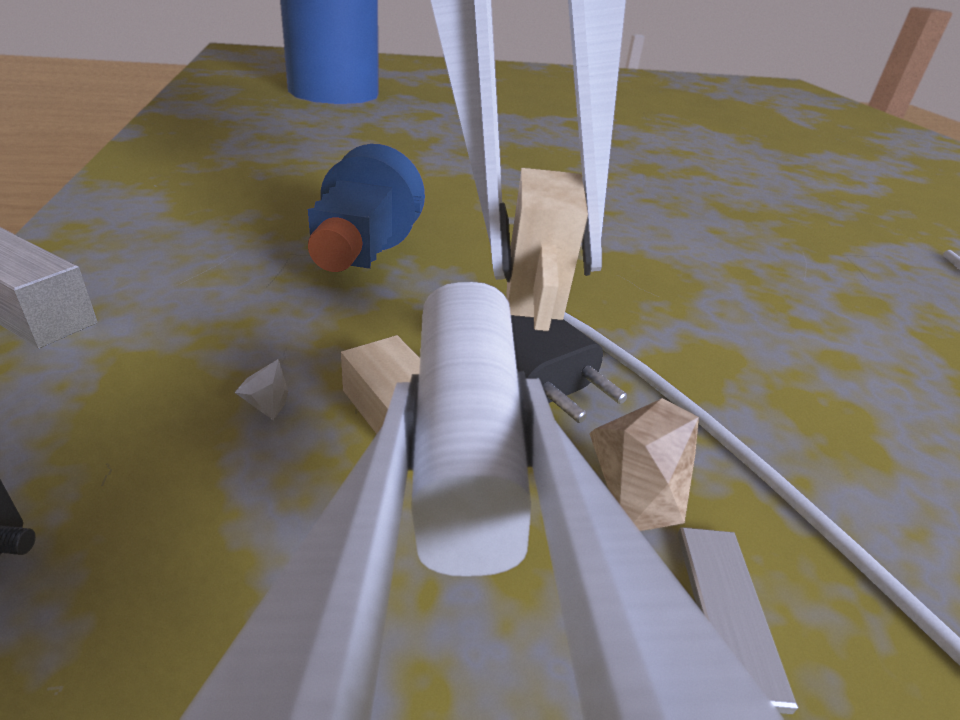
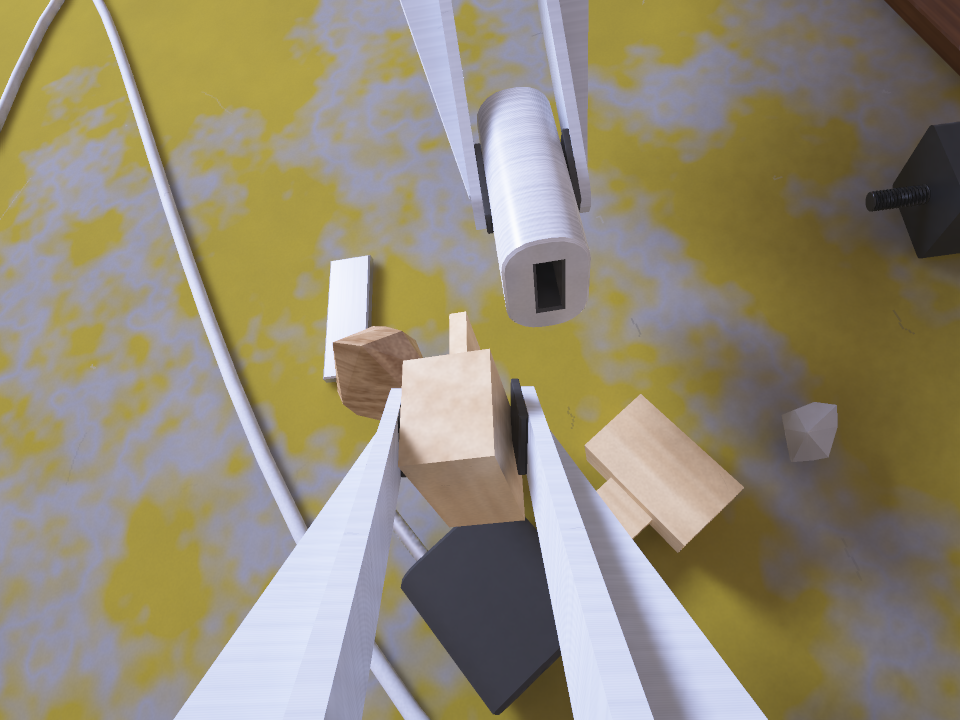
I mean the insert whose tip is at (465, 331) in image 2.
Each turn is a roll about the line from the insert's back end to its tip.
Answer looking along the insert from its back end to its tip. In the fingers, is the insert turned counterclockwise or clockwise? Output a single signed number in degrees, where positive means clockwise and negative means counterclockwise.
-13
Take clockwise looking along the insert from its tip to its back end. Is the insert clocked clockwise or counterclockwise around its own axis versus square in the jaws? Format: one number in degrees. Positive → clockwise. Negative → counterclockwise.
13
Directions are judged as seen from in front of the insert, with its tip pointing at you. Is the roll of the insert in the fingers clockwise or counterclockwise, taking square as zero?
Clockwise
